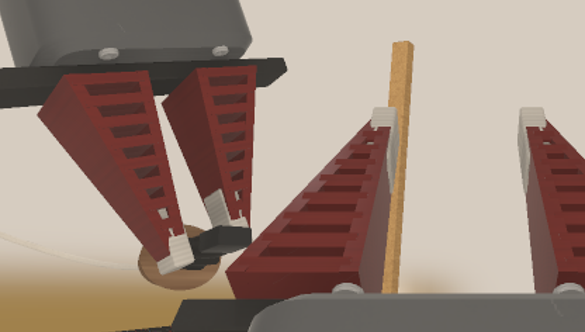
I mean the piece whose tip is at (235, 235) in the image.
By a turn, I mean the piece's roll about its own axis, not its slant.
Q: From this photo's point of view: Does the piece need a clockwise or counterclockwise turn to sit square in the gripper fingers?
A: counterclockwise
